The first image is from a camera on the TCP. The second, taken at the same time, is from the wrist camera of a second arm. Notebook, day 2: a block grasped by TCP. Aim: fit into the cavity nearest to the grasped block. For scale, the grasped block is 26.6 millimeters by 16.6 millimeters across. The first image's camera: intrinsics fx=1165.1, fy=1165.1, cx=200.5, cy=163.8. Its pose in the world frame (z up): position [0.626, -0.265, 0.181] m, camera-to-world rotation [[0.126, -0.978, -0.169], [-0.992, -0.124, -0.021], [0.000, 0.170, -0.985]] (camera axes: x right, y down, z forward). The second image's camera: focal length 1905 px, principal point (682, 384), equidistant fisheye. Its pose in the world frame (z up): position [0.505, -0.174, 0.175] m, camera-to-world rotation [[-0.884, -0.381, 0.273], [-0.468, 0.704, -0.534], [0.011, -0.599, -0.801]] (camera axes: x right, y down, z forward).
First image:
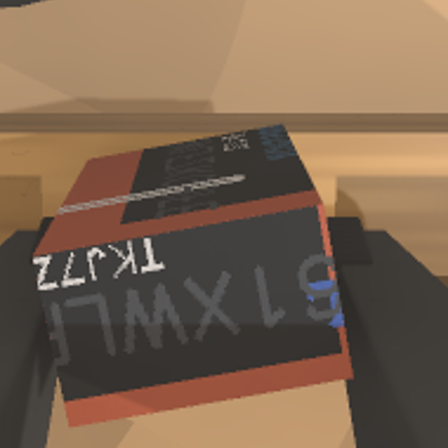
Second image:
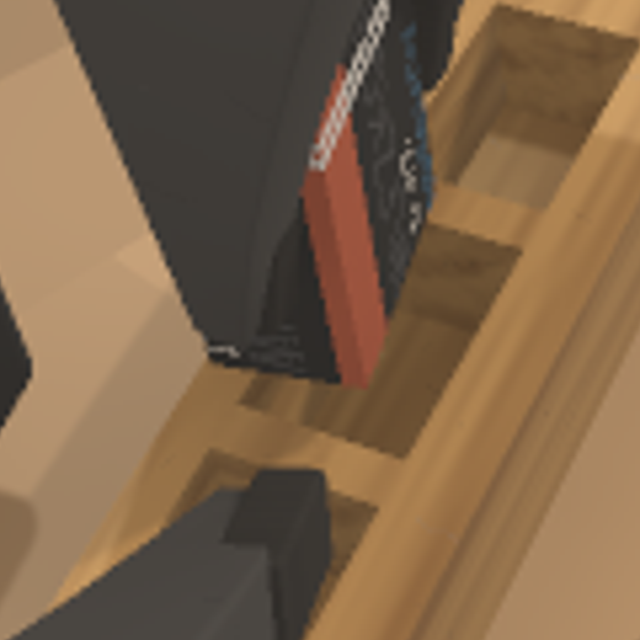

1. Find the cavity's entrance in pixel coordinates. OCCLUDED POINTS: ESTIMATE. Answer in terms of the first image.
(188, 243)
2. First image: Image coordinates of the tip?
(196, 201)
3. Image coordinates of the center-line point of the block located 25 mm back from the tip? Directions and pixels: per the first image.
(195, 245)
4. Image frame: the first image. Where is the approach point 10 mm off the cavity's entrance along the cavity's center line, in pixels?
(188, 261)
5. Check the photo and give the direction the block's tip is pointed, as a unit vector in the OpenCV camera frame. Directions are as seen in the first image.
[0.00, -0.17, 0.99]
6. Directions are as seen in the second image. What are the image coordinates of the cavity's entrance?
(383, 324)
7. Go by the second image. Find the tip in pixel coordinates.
(326, 275)
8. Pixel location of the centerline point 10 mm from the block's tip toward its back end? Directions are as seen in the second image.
(312, 211)
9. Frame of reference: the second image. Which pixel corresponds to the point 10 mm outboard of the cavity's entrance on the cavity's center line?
(372, 261)
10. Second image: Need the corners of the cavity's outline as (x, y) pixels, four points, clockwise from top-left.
(364, 202), (524, 249), (405, 460), (236, 403)
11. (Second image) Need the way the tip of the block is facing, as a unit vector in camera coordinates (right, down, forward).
[-0.01, 0.60, 0.80]
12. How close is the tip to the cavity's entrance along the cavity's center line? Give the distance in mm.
3.8 mm
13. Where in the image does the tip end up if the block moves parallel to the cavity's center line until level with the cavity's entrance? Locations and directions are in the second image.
(330, 299)
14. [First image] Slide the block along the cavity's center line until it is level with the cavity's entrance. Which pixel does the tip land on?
(196, 195)
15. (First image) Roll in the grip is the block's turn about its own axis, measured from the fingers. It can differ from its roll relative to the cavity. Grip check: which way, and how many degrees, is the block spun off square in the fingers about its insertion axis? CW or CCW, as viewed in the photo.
CCW 10°
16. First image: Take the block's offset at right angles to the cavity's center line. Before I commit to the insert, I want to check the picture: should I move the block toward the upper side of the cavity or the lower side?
Move it toward the lower side in the picture.
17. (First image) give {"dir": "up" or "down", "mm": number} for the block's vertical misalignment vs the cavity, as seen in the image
{"dir": "up", "mm": 6.8}
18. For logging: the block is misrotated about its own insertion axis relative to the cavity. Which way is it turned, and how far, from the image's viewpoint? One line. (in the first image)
counterclockwise 10 degrees
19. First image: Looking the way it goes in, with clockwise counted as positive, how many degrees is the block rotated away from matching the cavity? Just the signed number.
-10
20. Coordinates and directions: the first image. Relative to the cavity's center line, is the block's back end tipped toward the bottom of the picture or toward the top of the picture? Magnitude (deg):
0 degrees
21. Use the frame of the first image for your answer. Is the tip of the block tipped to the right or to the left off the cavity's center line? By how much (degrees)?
0 degrees
